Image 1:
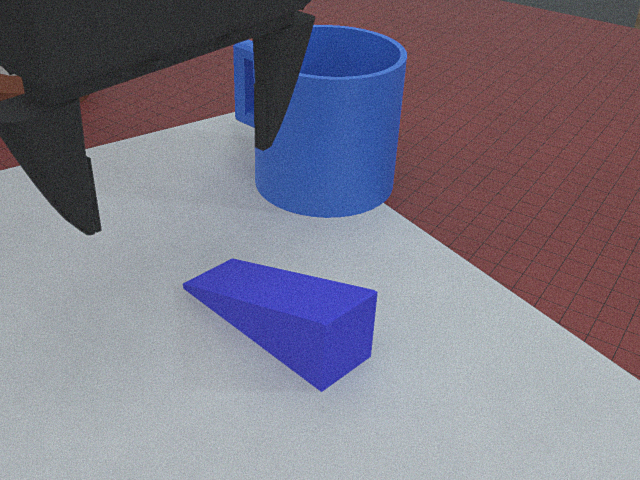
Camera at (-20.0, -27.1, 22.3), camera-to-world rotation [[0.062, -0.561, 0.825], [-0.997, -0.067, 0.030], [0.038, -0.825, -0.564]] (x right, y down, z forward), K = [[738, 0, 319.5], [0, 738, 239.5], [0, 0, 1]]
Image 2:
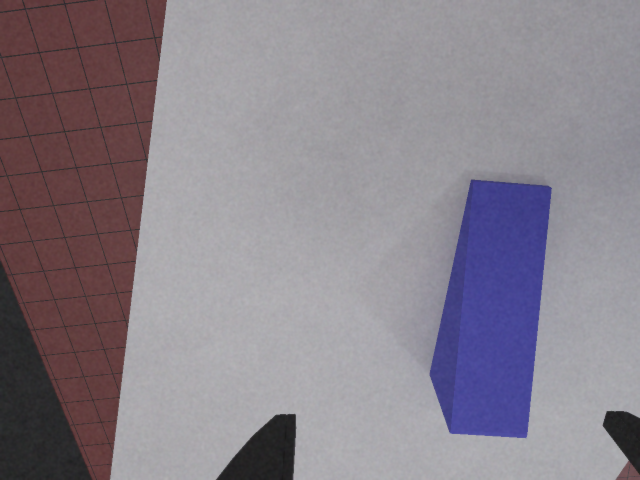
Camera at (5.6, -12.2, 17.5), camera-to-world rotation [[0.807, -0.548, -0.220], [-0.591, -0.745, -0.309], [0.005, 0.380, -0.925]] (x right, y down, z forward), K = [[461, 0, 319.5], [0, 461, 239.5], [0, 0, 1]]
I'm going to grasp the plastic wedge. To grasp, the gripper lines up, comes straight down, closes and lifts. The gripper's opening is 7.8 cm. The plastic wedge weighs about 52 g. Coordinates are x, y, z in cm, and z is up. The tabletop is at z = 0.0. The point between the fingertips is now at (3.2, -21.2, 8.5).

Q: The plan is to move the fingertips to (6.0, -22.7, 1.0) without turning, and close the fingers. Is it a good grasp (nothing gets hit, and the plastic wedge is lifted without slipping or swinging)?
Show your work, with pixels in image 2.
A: Open fingertips: (380, 272) and (575, 270)
Their height above the table: 1.0 cm
Way in: clear.
The fingers overlap it by 0.7 cm from their tips.
Width at the pads: 3.0 cm
Once gripped, the pads press on it head-on.
Weight: about 52 g
Center of mass: (486, 330), 2.6 cm horizontally from the middle of where it's gripped
The pads can hold that.
Answer: Yes

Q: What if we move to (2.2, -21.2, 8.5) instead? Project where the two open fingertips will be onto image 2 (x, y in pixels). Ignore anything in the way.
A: (264, 438) and (566, 435)

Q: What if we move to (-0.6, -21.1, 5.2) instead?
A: (209, 400) and (440, 398)

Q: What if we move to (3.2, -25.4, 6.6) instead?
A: (378, 458) and (621, 455)
